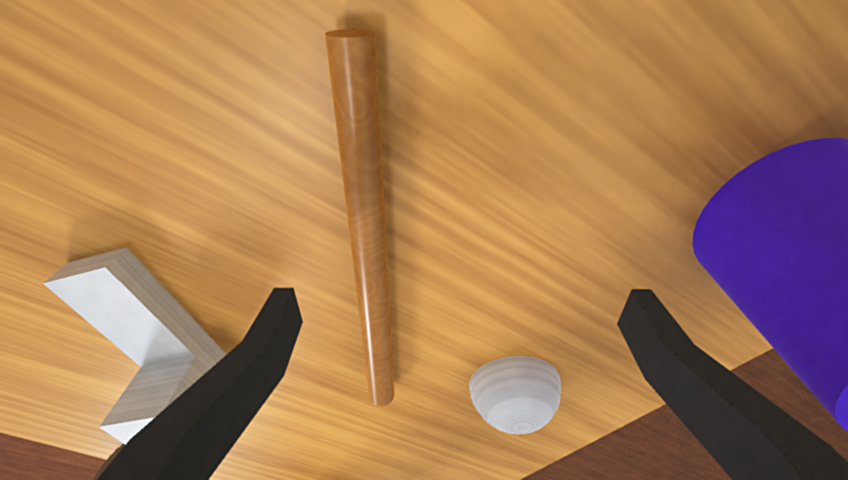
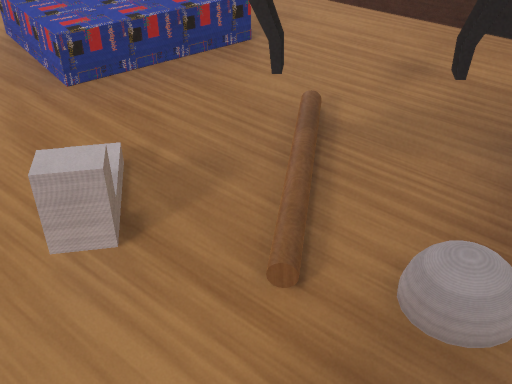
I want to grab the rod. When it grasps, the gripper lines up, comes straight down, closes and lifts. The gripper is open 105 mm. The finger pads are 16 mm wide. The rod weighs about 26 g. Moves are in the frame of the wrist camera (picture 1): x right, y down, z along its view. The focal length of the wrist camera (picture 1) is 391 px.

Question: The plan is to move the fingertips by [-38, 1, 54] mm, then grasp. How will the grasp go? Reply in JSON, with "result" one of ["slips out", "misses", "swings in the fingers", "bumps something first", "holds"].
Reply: {"result": "misses"}
